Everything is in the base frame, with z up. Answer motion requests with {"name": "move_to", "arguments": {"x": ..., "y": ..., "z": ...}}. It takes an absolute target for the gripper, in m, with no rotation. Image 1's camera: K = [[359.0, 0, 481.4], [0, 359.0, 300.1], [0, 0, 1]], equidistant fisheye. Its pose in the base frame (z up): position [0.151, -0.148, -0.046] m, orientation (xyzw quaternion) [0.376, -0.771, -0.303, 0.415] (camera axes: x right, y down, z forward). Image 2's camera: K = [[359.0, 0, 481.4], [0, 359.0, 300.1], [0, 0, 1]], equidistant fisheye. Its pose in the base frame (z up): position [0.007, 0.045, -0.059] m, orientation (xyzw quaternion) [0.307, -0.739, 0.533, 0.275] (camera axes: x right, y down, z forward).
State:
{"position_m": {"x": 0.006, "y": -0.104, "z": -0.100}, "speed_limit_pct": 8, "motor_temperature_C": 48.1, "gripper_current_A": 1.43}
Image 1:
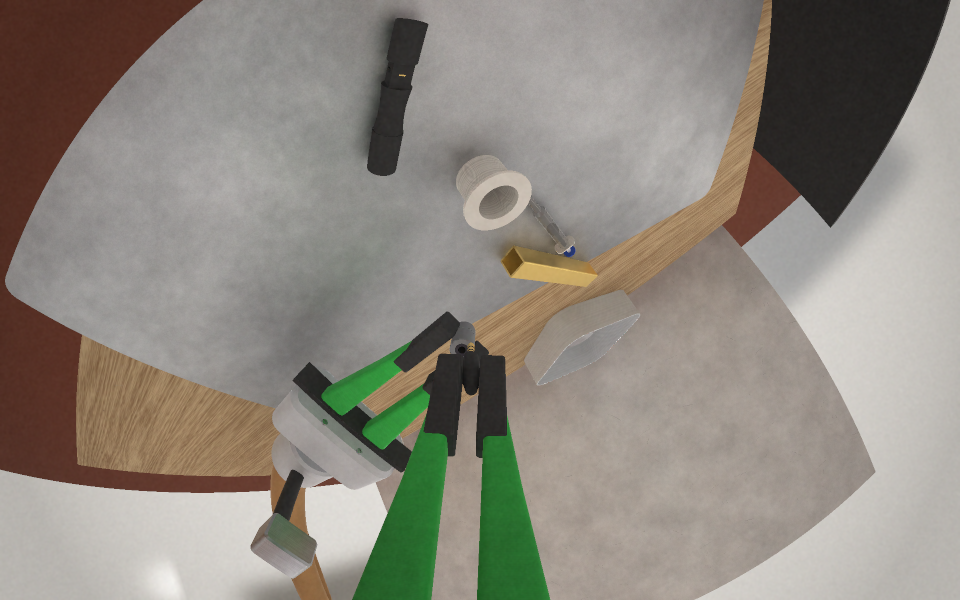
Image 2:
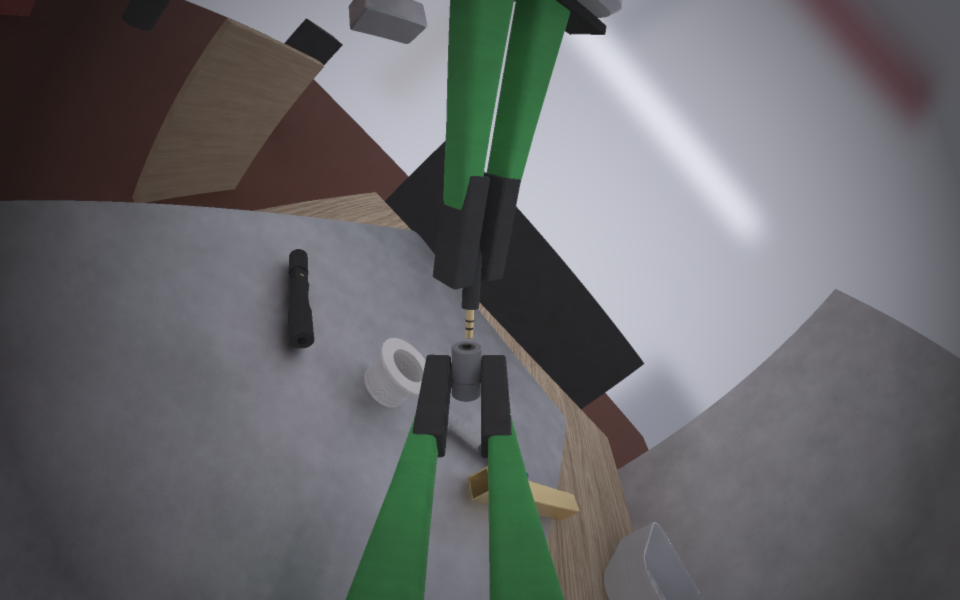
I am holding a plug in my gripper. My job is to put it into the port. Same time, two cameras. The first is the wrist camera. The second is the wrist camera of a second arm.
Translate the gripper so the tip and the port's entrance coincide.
{"name": "move_to", "arguments": {"x": 0.004, "y": -0.098, "z": -0.101}}
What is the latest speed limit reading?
8%
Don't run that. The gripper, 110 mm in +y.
{"name": "move_to", "arguments": {"x": 0.006, "y": 0.006, "z": -0.100}}
